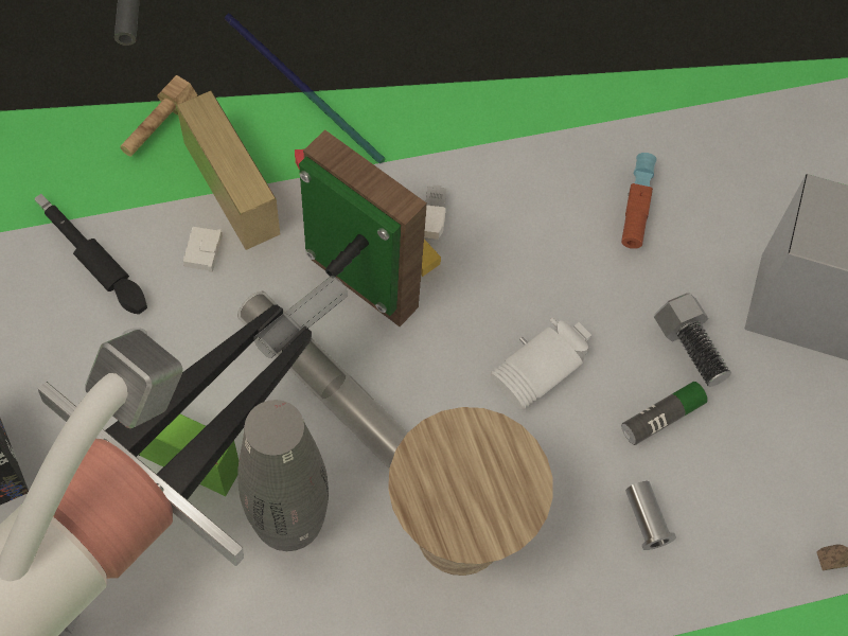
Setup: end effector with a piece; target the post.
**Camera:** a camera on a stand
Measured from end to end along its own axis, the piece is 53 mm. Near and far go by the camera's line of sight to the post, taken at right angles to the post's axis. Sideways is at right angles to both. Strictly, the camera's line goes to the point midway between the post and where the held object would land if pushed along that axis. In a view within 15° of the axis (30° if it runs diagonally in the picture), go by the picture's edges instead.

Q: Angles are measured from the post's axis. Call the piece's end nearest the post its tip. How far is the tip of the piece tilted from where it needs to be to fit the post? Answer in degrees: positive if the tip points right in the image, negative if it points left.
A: +6°
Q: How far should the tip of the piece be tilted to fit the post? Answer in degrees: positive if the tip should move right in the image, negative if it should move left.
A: -6°
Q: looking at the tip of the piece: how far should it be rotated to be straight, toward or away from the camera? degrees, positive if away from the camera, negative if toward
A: -4°
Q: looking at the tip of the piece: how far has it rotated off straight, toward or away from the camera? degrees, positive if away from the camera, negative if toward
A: +4°
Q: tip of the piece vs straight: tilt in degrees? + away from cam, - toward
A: +4°
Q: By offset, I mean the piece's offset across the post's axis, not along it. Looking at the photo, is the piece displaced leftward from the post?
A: No
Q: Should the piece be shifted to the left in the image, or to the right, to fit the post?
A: It should be shifted to the left.
